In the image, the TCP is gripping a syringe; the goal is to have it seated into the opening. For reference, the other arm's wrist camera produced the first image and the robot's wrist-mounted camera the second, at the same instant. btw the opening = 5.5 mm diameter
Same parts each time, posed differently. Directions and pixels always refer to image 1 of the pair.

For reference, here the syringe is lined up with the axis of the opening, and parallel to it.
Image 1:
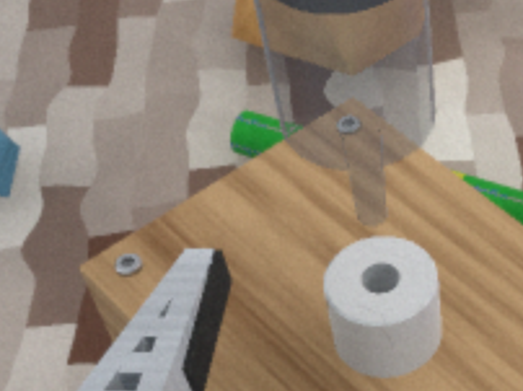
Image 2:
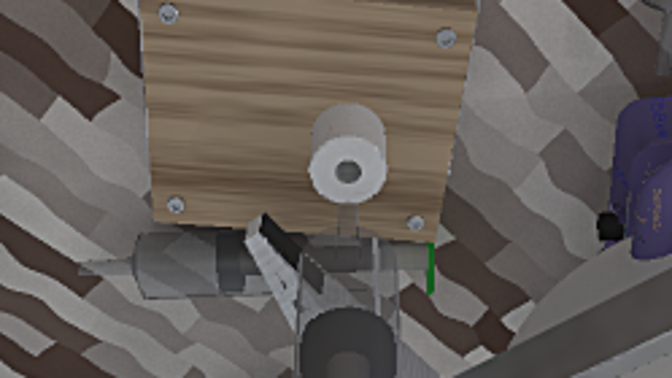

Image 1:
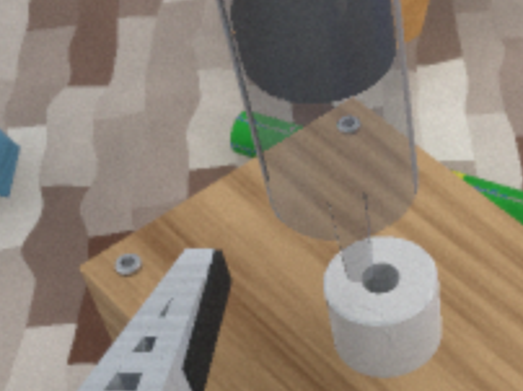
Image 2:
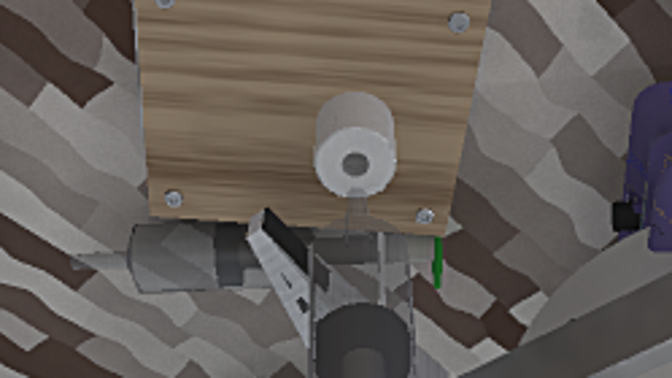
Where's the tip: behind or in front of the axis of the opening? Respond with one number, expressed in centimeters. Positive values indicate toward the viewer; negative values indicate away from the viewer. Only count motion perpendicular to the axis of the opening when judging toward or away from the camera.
0.2

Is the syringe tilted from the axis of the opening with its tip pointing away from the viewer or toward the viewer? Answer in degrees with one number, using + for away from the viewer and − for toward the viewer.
1
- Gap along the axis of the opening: 0.5 cm

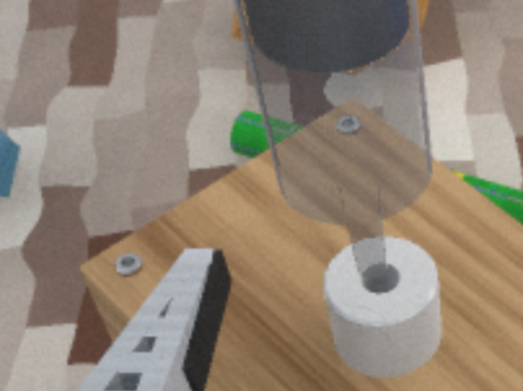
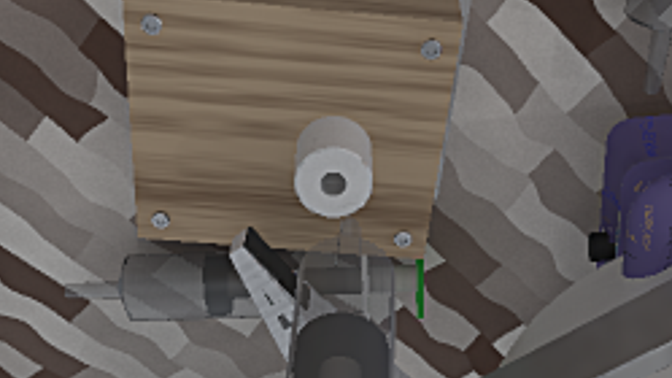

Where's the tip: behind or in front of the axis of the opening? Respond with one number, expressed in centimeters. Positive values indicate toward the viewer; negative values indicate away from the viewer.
0.5

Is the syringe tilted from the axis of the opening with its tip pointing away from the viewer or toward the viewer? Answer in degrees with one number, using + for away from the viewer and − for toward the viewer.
-2
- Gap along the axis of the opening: 0.9 cm

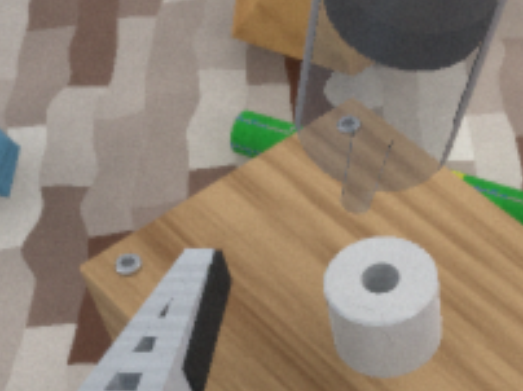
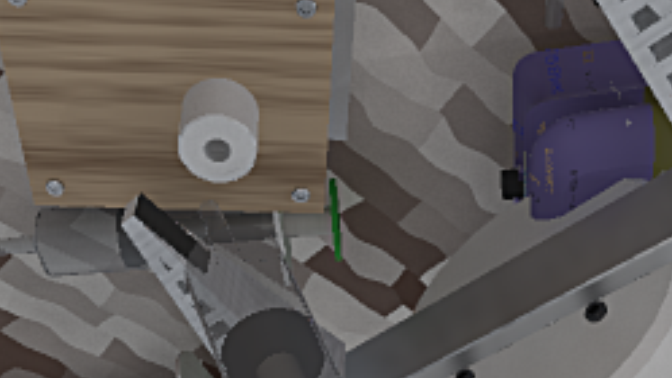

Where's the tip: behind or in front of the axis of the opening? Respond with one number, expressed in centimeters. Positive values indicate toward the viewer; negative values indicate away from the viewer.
0.0

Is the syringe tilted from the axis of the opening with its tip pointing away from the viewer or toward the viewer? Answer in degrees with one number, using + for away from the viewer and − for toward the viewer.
14
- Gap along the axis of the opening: 1.7 cm

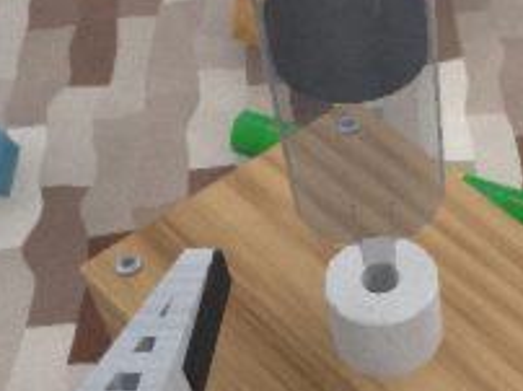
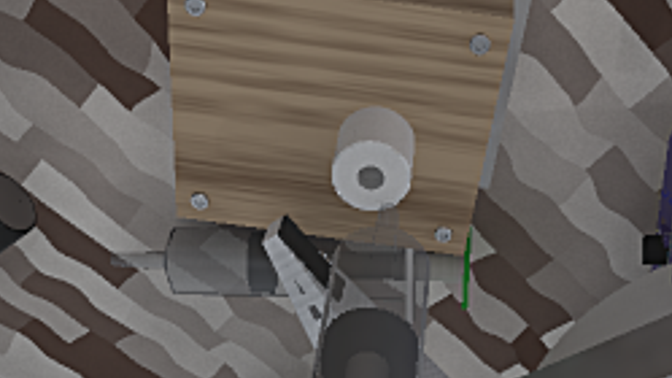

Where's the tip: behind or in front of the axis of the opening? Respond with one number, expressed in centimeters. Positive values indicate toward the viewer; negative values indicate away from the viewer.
0.5

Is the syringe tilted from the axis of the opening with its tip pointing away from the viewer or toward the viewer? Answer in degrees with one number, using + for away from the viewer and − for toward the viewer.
0
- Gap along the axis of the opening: 0.6 cm
